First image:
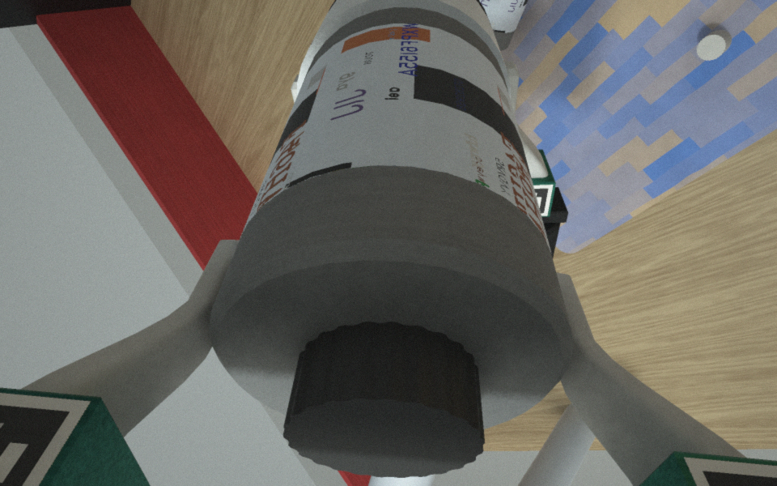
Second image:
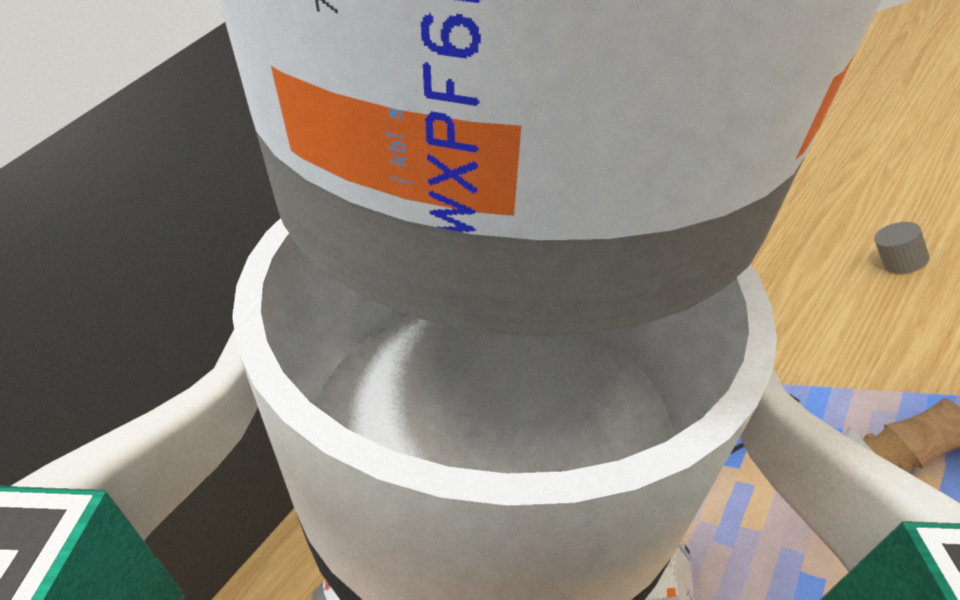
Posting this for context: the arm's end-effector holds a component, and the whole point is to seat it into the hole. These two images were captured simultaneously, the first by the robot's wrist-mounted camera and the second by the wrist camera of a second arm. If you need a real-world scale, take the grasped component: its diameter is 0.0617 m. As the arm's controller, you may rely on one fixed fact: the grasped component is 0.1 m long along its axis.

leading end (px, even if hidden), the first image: (404, 112)
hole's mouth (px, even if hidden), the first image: (402, 112)
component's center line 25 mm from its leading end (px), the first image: (401, 159)
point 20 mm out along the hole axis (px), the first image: (400, 142)
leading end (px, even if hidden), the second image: (518, 173)
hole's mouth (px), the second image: (504, 267)
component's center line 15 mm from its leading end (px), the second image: (528, 58)
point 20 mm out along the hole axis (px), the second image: (514, 129)
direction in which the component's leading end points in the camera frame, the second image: [-0.02, 0.71, 0.70]
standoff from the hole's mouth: 12 mm
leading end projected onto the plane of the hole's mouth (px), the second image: (512, 244)
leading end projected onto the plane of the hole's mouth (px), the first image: (405, 96)

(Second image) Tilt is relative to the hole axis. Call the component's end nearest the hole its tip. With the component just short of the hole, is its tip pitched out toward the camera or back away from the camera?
Back away from the camera

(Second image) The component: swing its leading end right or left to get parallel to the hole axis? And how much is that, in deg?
0°

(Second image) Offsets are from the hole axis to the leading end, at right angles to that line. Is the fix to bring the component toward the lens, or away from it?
Toward the lens, 6 mm.

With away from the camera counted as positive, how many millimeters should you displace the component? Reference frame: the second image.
-6 mm
